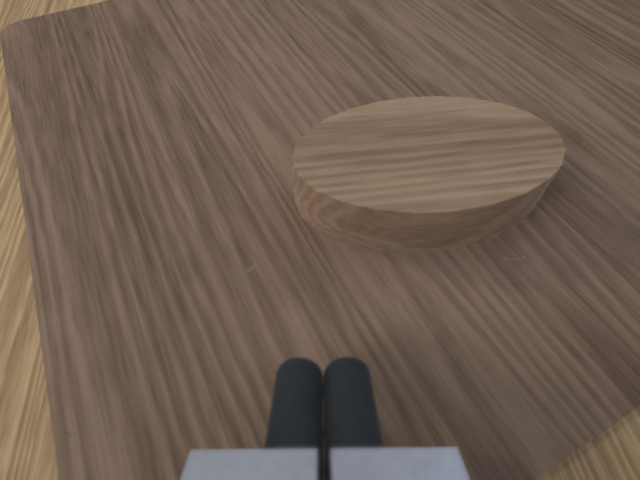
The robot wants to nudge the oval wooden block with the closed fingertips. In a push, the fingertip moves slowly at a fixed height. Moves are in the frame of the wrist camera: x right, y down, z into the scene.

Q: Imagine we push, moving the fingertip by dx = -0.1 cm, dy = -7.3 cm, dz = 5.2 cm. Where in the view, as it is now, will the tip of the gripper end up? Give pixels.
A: [318, 136]

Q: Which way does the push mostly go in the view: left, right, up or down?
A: up

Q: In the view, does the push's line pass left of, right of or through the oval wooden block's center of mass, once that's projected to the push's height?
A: Left of it

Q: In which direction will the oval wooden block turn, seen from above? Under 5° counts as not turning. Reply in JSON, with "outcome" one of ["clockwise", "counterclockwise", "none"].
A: {"outcome": "clockwise"}
